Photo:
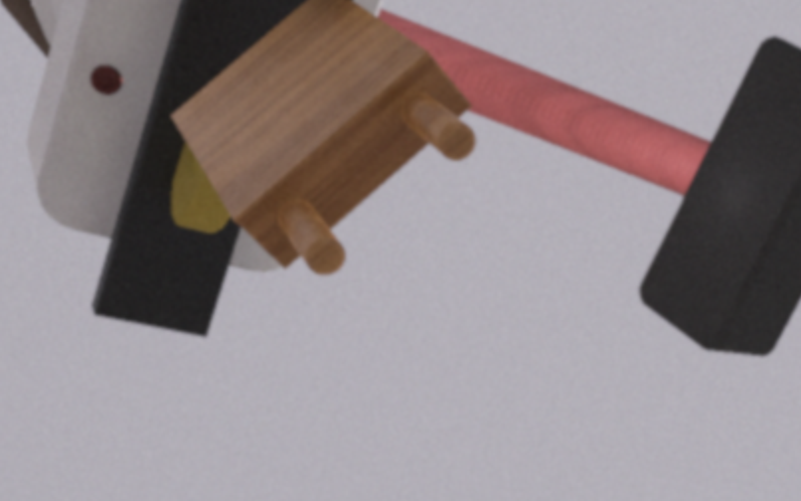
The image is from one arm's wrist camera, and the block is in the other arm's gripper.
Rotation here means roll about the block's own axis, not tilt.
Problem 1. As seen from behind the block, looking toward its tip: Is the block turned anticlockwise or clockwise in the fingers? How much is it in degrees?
31° anticlockwise

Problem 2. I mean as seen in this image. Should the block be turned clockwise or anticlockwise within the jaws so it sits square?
anticlockwise
